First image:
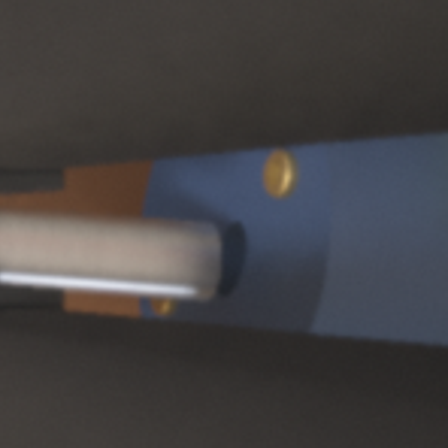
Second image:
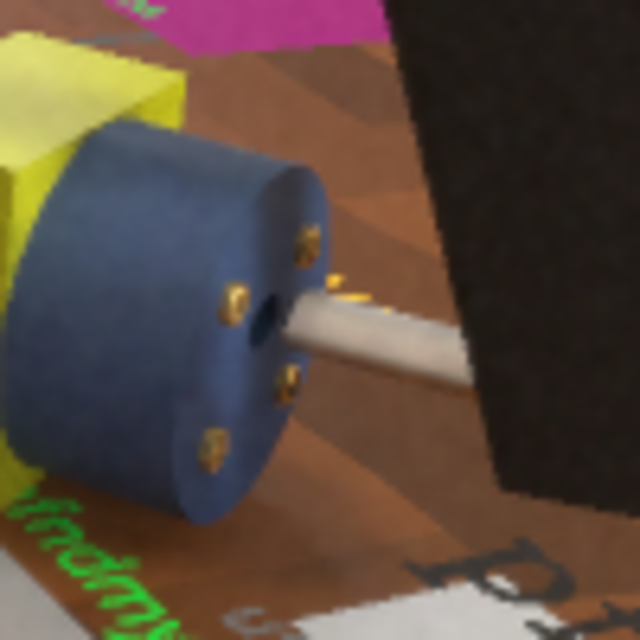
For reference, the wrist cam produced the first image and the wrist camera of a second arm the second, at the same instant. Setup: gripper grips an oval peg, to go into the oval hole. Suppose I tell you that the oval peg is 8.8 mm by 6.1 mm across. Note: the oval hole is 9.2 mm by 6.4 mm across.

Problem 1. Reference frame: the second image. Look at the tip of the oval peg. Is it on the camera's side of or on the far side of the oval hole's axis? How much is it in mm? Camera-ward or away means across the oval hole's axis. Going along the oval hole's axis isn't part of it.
0.6 mm to the camera's side
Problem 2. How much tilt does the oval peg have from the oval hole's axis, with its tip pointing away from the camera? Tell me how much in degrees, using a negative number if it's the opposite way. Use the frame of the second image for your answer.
-1
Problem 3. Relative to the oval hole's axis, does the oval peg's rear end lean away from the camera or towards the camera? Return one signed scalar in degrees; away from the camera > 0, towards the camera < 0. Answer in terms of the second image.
1
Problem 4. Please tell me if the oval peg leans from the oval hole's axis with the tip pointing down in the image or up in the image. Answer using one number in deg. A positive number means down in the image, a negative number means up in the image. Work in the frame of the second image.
1
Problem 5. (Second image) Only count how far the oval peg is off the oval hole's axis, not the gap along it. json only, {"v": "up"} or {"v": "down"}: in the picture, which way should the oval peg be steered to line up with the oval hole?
{"v": "down"}
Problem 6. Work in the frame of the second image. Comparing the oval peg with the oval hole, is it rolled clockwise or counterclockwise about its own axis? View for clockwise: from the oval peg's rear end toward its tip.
counterclockwise
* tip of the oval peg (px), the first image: [211, 262]
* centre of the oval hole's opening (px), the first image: [230, 259]
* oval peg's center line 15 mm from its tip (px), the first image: [100, 253]
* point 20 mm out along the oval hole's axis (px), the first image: [84, 242]
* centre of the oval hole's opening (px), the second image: [263, 321]
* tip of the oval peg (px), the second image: [293, 317]
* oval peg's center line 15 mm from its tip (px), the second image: [414, 350]
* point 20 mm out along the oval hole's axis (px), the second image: [421, 369]
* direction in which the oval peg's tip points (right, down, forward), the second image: [-0.90, -0.23, 0.37]
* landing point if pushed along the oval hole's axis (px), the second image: [266, 309]
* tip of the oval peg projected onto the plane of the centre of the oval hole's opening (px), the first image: [236, 265]
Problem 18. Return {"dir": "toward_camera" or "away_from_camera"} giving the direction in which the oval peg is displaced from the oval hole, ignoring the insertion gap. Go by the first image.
{"dir": "toward_camera"}
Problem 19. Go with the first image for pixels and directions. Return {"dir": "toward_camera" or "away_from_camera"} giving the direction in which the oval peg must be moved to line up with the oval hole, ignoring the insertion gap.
{"dir": "away_from_camera"}
